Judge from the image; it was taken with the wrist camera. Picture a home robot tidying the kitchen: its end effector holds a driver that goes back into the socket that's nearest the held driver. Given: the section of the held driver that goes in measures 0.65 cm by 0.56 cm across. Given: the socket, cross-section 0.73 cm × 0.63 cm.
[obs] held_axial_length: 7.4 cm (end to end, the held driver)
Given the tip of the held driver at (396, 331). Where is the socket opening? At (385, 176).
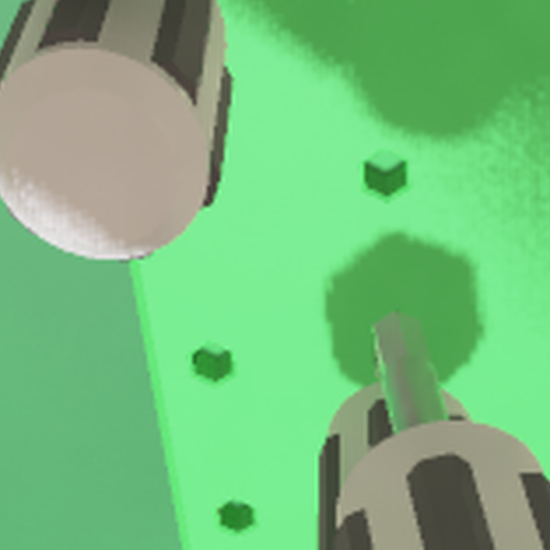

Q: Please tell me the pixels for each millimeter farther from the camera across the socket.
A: 6.4
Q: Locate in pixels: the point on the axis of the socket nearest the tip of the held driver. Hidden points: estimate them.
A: (397, 363)
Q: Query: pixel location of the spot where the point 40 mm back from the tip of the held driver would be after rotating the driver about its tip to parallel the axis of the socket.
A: (409, 526)
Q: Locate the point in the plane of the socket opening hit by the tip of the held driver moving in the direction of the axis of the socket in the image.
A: (384, 147)
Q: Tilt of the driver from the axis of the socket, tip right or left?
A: Left
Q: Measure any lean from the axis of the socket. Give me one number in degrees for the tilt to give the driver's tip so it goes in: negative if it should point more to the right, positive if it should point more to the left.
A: -6.3°
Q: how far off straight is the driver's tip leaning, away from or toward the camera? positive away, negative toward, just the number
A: -4.2°
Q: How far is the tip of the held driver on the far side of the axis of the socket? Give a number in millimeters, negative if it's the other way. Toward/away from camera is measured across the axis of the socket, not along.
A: -4
